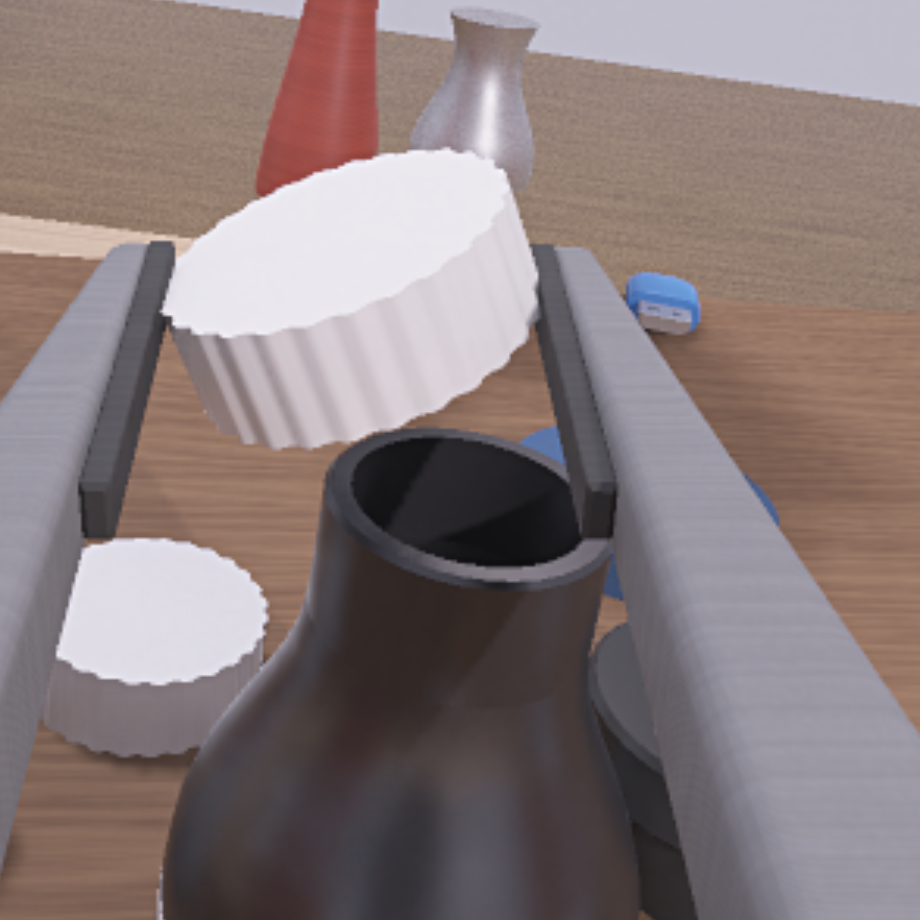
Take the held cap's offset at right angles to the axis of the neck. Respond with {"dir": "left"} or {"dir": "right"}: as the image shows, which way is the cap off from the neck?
{"dir": "left"}
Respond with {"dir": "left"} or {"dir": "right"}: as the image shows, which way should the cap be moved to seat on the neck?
{"dir": "right"}
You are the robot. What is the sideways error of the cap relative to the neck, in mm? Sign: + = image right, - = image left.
-12.6 mm
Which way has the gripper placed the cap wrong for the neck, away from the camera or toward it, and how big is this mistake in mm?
Away from the camera, 1.0 mm.
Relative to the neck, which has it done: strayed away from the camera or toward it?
away
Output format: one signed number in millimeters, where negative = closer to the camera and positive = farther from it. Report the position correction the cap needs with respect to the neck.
-1.0
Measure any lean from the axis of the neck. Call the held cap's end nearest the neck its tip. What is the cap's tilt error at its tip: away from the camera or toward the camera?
The tip is off by 8° away from the camera.
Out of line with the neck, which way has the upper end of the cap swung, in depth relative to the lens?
Toward the lens
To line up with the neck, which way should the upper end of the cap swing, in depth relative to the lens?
Away from the lens
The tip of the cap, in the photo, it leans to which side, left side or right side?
right
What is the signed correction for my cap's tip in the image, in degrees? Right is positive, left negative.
-26°
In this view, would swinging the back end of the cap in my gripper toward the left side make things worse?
Yes
